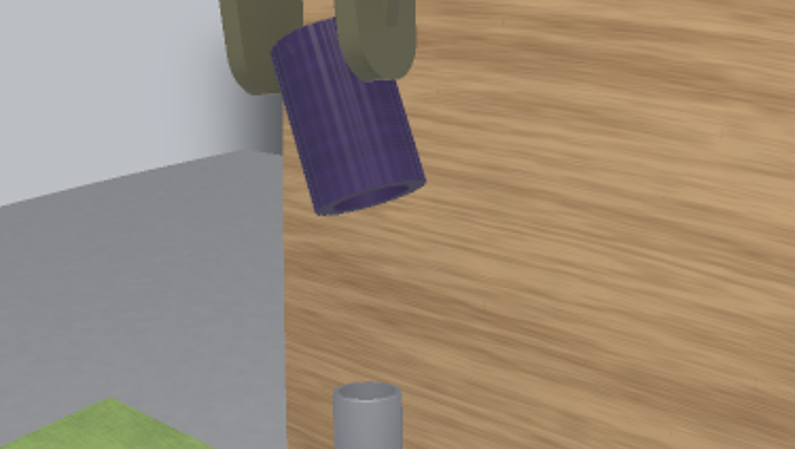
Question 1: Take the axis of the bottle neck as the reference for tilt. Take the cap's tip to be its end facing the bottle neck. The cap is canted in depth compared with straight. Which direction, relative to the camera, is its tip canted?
Toward the camera
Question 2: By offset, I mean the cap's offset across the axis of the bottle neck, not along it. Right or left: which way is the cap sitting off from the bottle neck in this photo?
right
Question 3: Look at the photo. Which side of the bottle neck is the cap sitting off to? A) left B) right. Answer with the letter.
B
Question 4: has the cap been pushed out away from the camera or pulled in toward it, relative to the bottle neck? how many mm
pulled in toward the camera, 5.4 mm
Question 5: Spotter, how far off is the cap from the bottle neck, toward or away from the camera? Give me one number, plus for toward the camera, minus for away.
+5.4 mm
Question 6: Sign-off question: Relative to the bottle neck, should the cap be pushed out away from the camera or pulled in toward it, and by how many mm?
Out away from the camera, 5.4 mm
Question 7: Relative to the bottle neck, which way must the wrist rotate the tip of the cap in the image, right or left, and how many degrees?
Left, 15 degrees
